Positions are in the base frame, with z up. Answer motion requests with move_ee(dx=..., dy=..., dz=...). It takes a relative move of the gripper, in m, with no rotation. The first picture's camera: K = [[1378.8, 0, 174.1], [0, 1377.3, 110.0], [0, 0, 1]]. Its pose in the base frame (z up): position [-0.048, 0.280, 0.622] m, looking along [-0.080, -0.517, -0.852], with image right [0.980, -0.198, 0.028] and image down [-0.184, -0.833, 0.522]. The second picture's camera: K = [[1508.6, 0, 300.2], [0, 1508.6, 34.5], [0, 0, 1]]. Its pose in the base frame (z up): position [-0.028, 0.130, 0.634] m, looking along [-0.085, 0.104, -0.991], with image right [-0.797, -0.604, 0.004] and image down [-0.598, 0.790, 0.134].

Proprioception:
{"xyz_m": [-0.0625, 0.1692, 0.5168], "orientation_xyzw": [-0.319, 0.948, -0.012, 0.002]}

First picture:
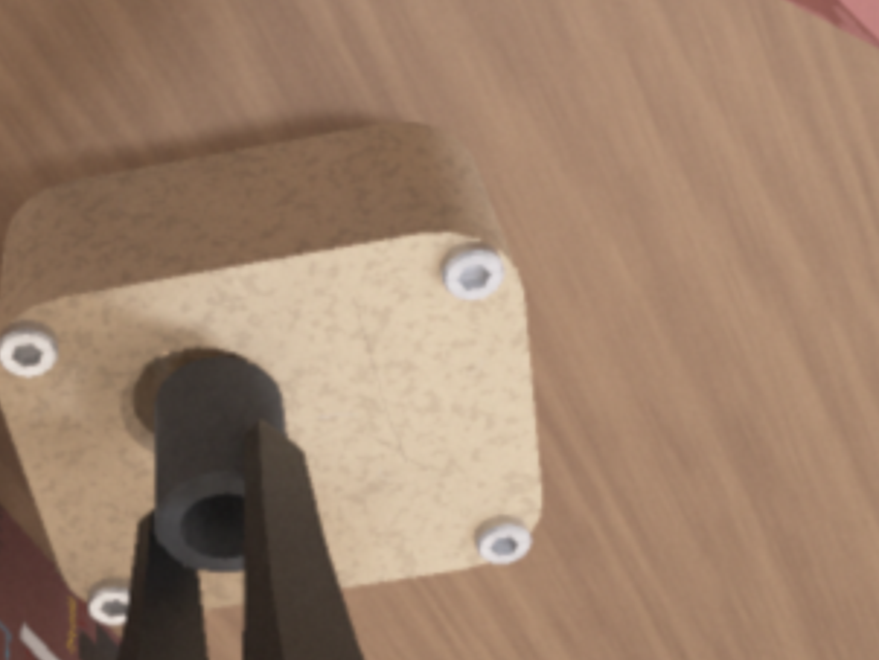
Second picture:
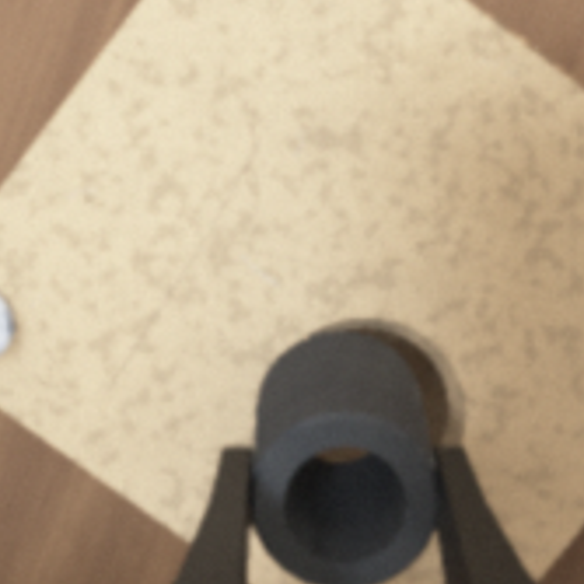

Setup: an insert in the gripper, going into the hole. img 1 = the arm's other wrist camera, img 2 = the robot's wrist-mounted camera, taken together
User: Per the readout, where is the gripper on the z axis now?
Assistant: 0.5168 m
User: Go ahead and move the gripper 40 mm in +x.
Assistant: move_ee(dx=0.0400, dy=0.0000, dz=0.0000)
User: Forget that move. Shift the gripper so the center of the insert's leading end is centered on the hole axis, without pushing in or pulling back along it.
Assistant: move_ee(dx=-0.0025, dy=-0.0007, dz=0.0000)
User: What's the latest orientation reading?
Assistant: [-0.319, 0.948, -0.012, 0.002]
